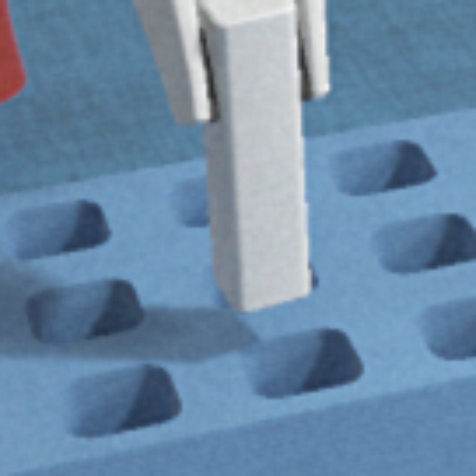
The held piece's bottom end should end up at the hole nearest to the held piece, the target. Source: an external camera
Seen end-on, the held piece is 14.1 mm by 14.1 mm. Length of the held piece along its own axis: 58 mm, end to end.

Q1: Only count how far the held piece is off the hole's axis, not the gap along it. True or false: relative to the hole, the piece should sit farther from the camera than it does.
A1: False
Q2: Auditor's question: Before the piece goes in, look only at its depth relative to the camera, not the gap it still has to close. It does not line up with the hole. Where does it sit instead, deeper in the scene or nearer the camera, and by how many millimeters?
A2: Deeper in the scene, 9 mm
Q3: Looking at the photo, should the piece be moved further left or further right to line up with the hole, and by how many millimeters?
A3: Further right, 6 mm
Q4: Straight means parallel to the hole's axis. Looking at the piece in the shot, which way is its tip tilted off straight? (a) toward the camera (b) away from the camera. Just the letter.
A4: b
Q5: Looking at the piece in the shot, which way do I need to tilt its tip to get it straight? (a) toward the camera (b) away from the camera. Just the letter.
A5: a
